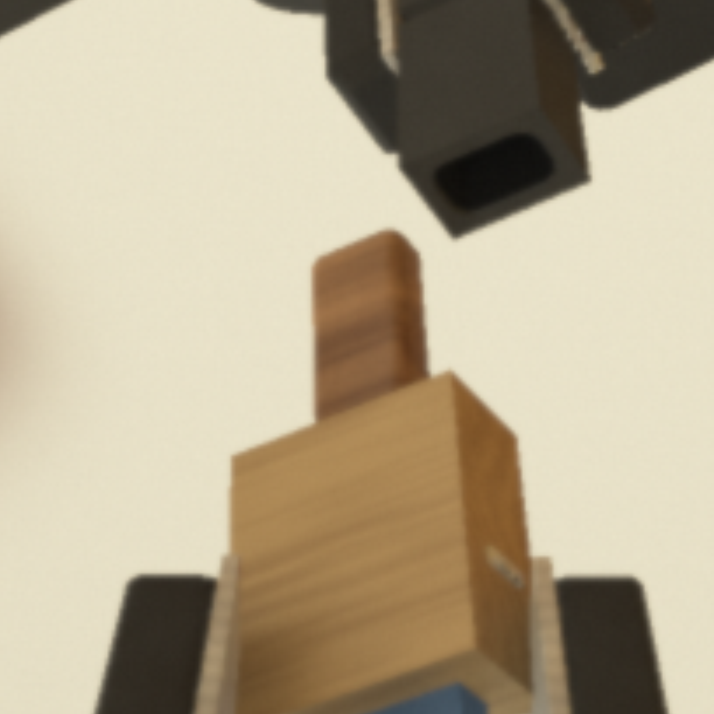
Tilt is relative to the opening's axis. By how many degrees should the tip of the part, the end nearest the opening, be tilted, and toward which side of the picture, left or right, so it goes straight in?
3° to the right
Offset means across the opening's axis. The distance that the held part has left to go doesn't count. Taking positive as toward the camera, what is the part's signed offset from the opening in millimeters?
-7.1 mm
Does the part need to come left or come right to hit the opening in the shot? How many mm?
Right, 9.3 mm
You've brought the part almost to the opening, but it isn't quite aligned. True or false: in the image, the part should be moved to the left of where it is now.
False
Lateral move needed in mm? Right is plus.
9.3 mm
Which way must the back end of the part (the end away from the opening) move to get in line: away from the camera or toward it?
Toward it
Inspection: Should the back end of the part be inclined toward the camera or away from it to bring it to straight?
The back end should be inclined 7° toward the camera.
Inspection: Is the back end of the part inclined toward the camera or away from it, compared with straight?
The back end is inclined 7° away from the camera.
